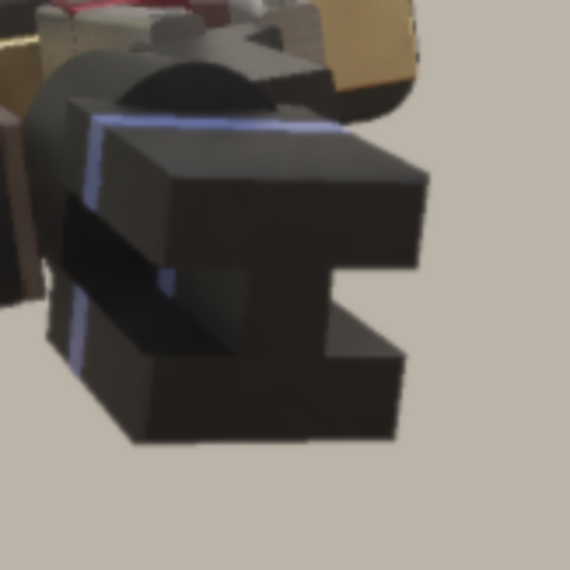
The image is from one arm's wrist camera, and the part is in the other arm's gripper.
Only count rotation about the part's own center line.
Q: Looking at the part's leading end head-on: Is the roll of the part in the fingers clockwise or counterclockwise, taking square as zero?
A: Clockwise

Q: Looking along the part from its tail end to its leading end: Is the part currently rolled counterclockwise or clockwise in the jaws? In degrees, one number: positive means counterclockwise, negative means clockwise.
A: 12
